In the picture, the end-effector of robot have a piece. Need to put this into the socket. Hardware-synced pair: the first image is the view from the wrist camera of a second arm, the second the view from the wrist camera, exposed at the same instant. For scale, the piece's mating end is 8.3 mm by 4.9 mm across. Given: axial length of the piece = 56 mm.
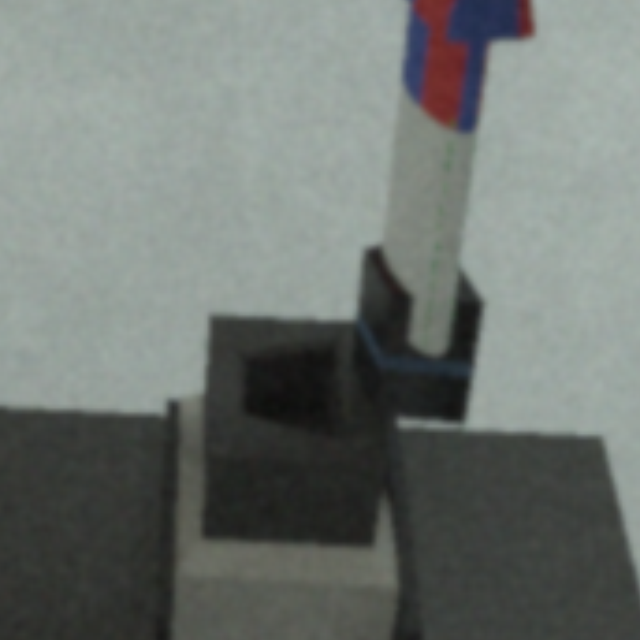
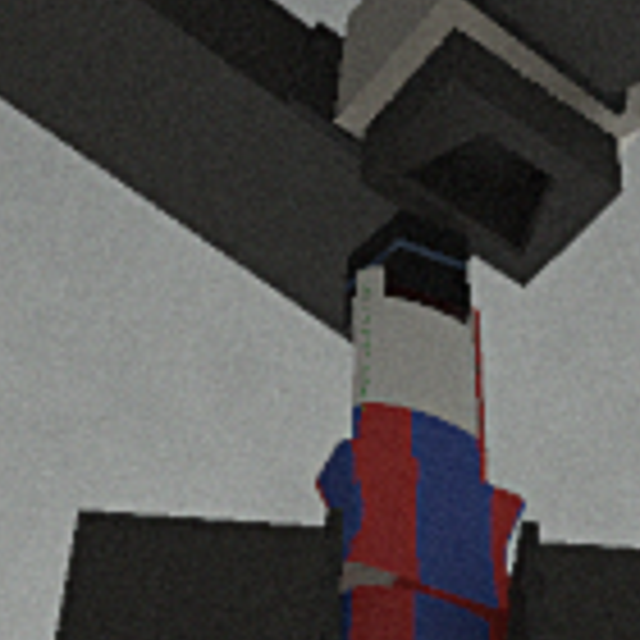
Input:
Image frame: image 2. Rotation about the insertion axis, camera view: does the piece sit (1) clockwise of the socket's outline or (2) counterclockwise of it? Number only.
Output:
2

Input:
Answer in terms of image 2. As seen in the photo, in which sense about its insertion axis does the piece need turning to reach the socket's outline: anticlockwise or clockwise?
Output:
clockwise

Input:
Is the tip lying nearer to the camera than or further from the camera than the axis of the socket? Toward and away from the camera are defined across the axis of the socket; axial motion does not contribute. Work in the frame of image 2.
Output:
further

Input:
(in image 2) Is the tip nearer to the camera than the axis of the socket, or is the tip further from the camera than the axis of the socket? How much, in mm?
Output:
4.5 mm further

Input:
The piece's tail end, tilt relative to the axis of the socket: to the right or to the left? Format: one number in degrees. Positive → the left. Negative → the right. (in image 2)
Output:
-2.2

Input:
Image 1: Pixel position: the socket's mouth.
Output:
[292, 384]

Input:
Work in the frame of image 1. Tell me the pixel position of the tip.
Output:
[402, 389]

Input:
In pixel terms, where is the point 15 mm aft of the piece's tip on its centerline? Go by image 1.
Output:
[430, 162]

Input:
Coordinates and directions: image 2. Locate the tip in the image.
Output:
[418, 247]

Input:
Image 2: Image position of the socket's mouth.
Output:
[489, 187]

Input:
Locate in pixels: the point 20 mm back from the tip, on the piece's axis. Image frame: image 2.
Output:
[419, 444]

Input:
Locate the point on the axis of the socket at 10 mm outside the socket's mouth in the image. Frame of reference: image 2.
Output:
[489, 277]

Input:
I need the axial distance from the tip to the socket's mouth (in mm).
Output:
0.8

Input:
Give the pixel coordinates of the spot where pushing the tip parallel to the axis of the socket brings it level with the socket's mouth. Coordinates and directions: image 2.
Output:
[418, 240]

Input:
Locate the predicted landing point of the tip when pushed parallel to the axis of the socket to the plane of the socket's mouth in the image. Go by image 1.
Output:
[400, 400]

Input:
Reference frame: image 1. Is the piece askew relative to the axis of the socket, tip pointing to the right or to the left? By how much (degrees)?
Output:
1.4 deg right
